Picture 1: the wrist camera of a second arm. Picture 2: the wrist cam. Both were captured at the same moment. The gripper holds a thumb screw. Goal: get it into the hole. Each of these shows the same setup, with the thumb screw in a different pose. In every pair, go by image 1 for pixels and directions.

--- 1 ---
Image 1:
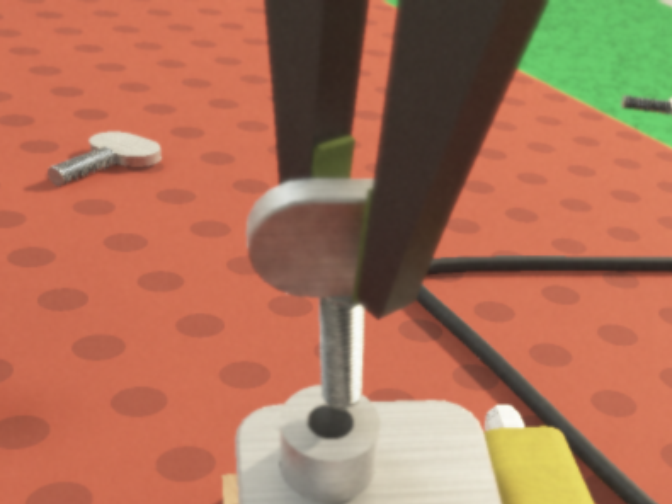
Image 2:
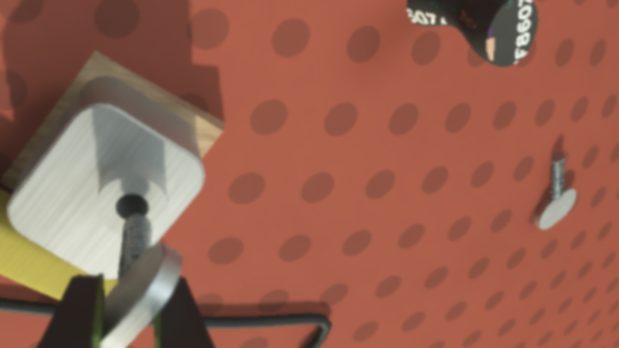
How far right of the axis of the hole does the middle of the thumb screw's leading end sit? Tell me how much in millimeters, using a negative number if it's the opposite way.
1.3

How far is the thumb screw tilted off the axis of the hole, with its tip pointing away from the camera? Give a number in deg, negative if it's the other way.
4

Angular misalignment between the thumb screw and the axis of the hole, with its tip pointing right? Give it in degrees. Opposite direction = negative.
2
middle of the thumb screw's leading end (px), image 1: [341, 394]

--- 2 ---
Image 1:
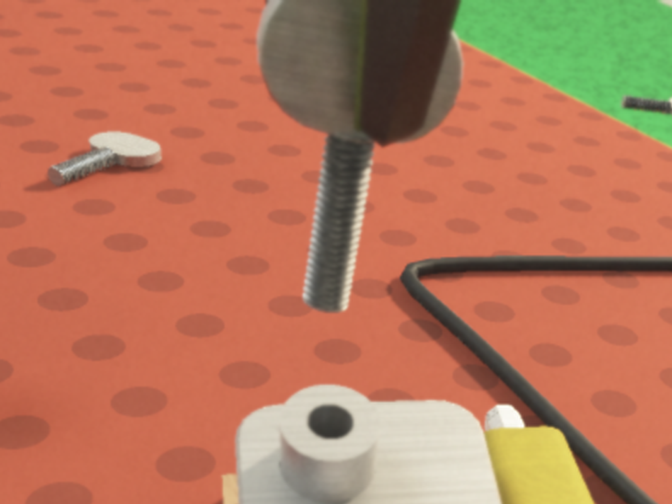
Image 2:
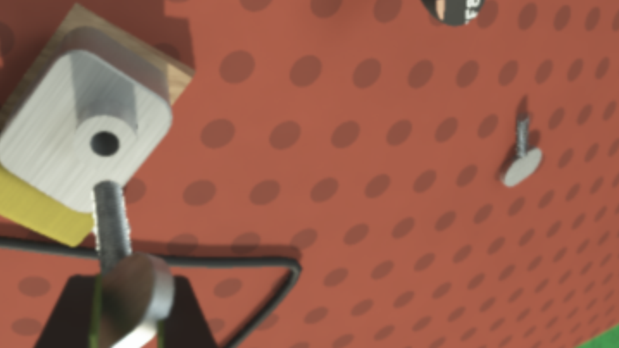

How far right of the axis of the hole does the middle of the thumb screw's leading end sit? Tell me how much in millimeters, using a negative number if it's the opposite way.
-1.6

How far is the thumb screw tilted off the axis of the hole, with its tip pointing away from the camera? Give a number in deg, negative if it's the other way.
-15

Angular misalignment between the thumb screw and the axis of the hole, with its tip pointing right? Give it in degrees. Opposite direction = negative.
-5
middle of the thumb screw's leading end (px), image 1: [325, 302]
